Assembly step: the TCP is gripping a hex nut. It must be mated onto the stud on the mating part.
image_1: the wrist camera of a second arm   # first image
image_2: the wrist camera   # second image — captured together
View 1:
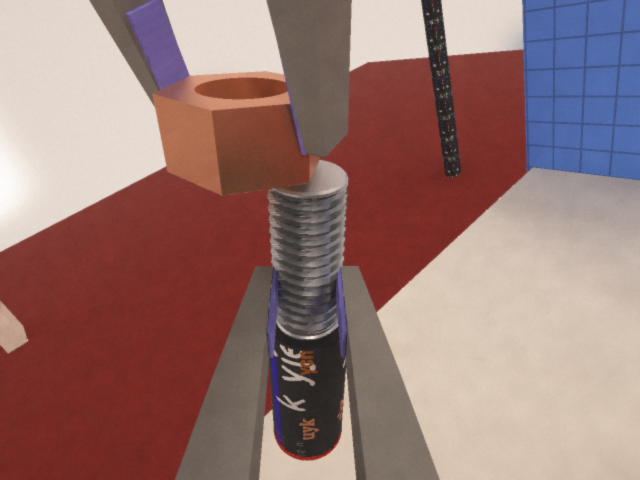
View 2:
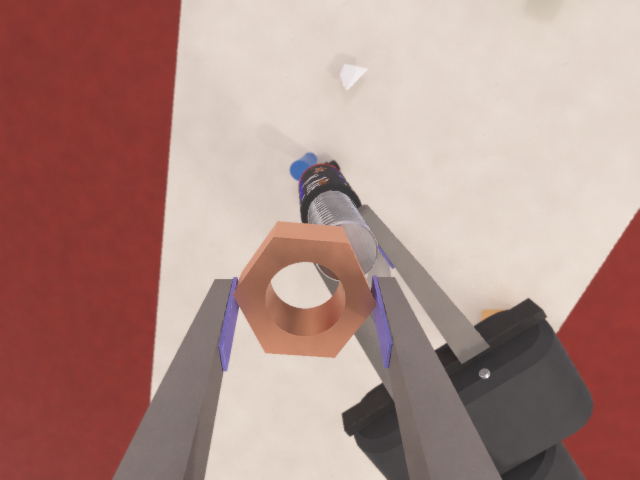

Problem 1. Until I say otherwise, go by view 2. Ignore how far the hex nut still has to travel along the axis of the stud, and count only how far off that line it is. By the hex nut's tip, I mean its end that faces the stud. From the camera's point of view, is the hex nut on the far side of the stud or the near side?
The far side
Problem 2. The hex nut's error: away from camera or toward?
Away from the camera.
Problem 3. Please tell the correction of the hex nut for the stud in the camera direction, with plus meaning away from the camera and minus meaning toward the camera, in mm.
-4.6 mm
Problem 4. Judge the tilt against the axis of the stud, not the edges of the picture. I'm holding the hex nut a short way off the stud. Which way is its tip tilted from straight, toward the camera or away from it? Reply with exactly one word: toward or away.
away
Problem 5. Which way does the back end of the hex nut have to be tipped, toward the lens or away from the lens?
Away from the lens
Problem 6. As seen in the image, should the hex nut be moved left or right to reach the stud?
Right
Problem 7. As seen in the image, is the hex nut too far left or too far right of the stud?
Too far left
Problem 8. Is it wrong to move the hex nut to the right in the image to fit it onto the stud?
No
